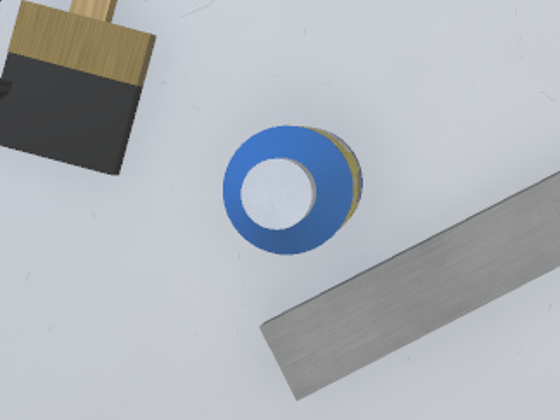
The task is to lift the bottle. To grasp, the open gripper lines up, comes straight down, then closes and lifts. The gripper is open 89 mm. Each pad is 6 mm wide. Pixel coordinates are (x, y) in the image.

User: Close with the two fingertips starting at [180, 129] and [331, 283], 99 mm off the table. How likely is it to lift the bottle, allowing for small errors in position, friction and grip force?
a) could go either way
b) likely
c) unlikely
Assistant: c
